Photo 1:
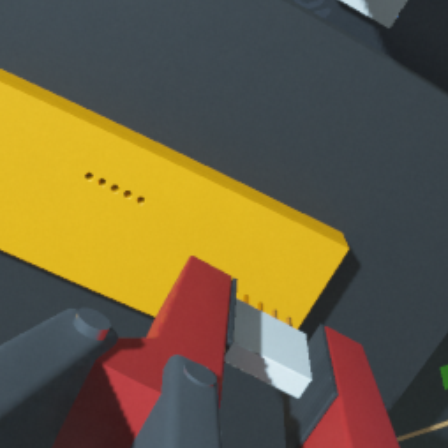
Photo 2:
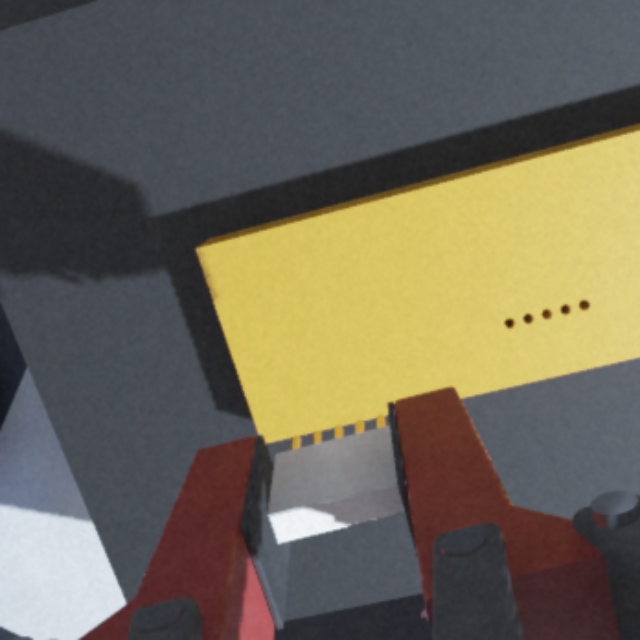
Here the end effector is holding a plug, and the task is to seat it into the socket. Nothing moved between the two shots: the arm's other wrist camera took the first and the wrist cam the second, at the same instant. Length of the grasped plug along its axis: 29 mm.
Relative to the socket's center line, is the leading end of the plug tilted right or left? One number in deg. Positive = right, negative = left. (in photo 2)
-7
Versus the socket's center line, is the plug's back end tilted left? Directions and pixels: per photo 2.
No
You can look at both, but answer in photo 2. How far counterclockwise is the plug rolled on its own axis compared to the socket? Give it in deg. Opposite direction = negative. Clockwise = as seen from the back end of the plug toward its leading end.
-1
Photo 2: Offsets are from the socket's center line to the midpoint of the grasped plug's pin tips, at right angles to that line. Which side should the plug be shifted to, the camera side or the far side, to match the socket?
The camera side, 12.6 mm.
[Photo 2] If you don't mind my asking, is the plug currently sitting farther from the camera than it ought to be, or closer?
farther
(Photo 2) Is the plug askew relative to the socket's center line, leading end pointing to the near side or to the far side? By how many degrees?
1° to the near side
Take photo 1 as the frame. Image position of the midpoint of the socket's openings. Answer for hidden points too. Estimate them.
[115, 188]
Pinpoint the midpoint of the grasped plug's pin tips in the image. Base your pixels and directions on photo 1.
[260, 304]
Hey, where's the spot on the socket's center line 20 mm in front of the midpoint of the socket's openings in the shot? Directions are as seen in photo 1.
[105, 220]
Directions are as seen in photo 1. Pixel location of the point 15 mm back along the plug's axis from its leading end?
[260, 334]
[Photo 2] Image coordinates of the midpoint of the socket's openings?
[546, 314]
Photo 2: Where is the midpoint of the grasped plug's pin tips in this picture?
[338, 428]
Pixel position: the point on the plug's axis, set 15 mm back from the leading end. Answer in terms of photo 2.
[338, 469]
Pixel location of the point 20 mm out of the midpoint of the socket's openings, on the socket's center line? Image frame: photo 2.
[555, 345]
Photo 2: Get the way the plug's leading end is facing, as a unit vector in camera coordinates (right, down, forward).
[-0.06, -0.38, 0.92]
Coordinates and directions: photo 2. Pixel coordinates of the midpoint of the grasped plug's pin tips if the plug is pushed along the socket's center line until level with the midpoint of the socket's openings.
[359, 368]
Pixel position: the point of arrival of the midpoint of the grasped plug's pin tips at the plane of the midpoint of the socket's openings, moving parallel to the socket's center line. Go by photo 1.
[250, 244]
